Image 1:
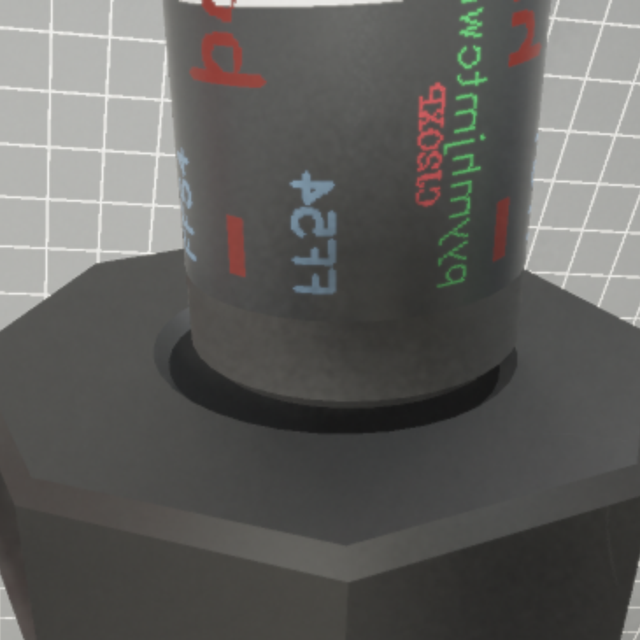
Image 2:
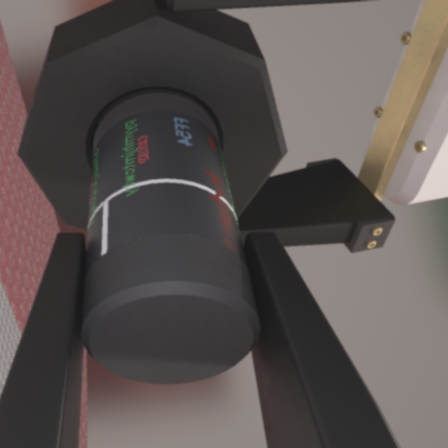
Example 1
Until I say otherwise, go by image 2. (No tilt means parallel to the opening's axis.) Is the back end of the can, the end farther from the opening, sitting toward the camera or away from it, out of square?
Away from it
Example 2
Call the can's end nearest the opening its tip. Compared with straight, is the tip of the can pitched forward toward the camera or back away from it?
The tip is pitched forward toward the camera.
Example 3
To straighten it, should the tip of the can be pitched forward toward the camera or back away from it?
The tip should be pitched back away from the camera.
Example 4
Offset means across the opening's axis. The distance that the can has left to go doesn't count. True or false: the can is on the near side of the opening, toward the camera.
True
